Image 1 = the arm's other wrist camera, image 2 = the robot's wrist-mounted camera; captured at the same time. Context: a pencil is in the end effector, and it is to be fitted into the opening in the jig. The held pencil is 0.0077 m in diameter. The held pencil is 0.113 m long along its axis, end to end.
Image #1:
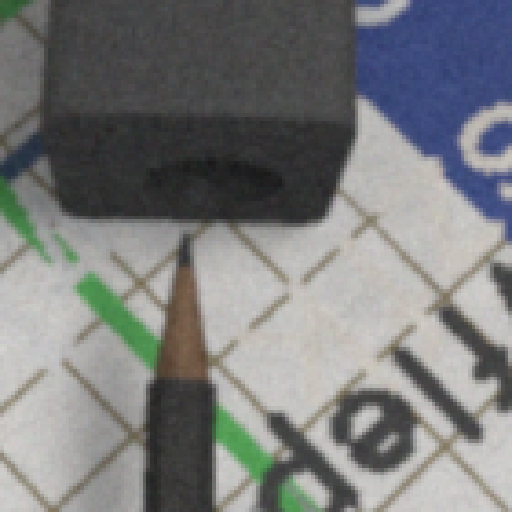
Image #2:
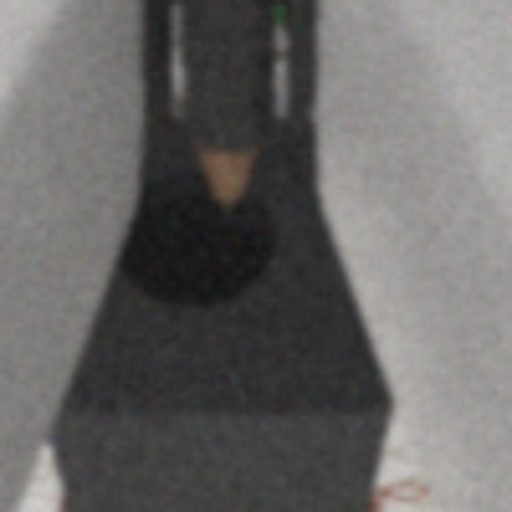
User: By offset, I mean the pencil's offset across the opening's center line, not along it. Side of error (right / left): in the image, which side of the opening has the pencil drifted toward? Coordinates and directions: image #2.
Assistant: Right
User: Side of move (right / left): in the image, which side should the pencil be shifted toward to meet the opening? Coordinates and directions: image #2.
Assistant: Left
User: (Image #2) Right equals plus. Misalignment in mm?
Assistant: 3.2 mm
